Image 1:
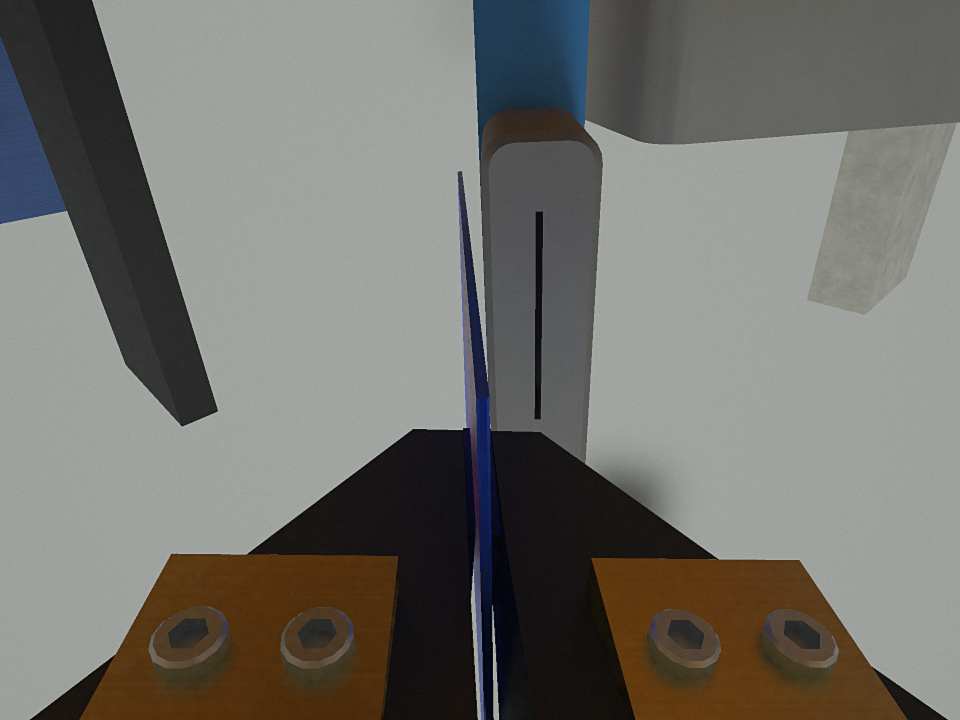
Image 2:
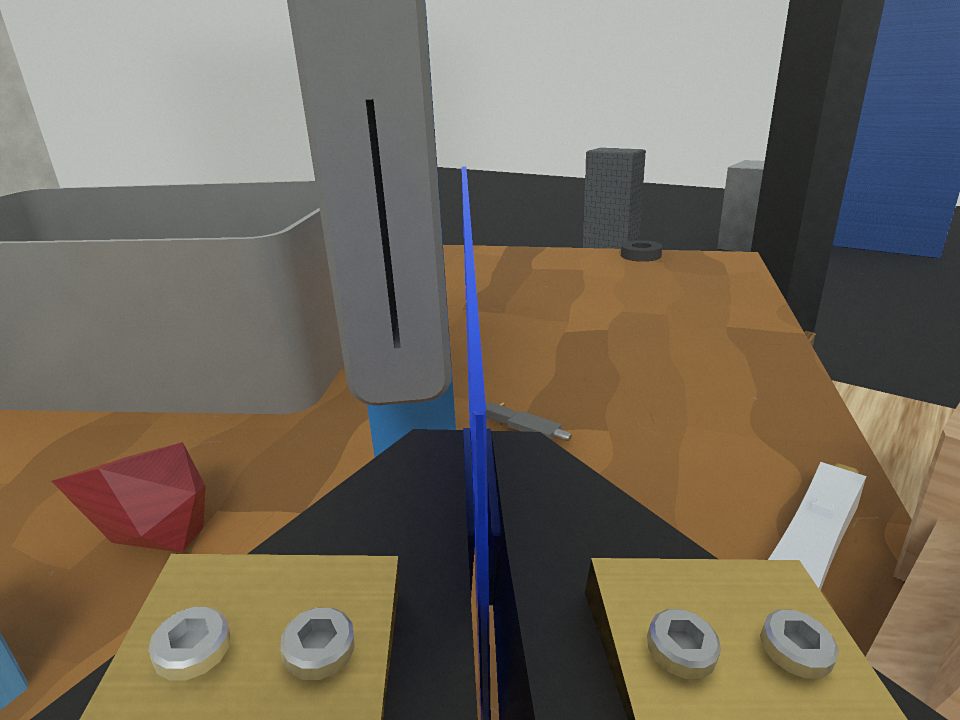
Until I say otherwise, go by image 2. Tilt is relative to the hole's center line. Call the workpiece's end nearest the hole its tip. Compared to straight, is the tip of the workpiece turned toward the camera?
Yes
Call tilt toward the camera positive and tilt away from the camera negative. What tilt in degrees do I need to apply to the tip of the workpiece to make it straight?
-3°
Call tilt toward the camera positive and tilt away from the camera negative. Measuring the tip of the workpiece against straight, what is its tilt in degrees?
+3°
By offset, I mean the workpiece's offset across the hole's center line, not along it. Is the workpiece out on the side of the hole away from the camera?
Yes
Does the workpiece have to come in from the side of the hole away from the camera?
Yes
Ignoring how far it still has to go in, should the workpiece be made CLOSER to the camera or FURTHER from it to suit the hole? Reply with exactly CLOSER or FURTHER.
CLOSER
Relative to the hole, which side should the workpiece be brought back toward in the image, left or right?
Left
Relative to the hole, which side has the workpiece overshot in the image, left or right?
Right
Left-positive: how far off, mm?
-17.1 mm
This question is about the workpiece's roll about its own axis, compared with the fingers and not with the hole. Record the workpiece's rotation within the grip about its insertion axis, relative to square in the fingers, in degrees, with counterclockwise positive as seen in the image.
+4°
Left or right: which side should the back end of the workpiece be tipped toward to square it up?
Right
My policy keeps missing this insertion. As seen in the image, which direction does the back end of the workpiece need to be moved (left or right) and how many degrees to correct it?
Right, 4 degrees
